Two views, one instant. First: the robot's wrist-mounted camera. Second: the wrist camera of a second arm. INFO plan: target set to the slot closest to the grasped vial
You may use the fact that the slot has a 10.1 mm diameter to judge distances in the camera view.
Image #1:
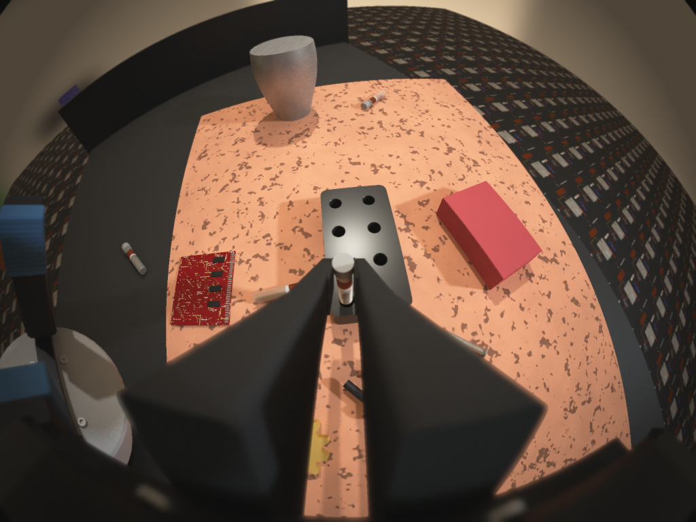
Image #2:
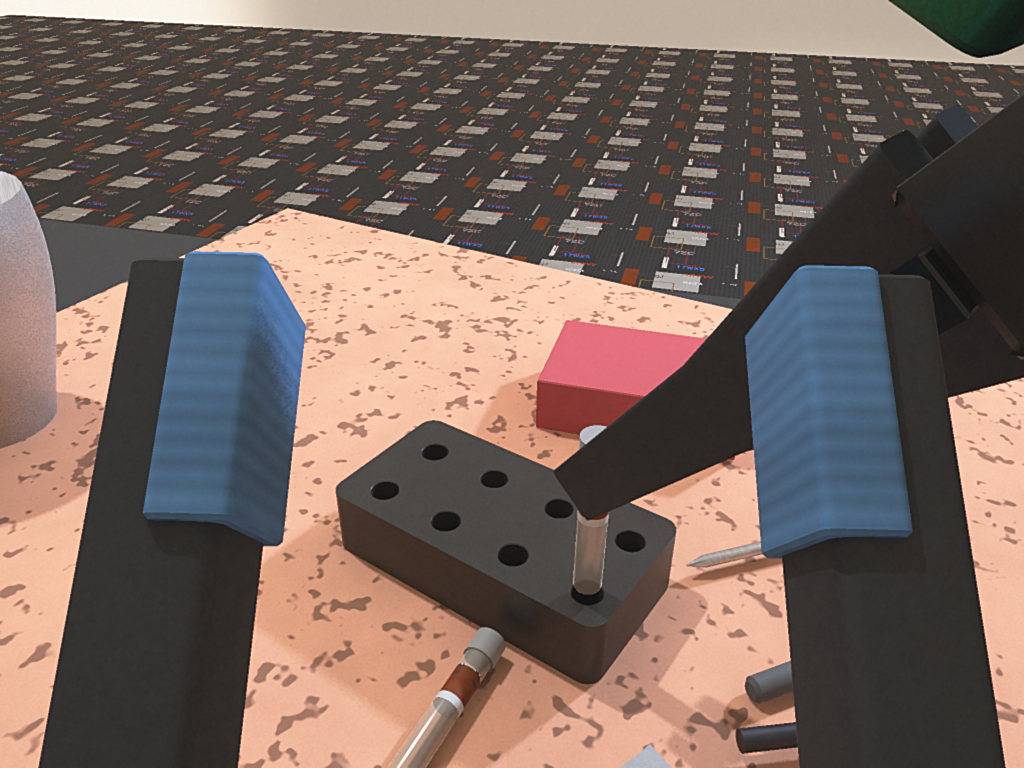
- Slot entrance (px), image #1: [346, 300]
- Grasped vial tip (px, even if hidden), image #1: [346, 298]
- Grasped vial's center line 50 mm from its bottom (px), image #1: [343, 267]
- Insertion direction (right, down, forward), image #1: [0.02, 0.44, 0.90]
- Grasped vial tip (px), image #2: [587, 585]
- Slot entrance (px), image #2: [587, 592]
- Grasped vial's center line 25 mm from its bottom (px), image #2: [592, 523]
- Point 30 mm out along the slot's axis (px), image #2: [593, 518]
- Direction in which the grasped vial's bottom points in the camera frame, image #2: [-0.01, 0.85, 0.53]
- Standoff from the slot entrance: 3.4 mm
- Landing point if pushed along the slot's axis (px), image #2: [586, 592]
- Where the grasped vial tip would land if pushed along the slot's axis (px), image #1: [346, 300]
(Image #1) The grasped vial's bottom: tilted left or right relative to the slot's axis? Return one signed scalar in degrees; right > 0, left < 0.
-0.2
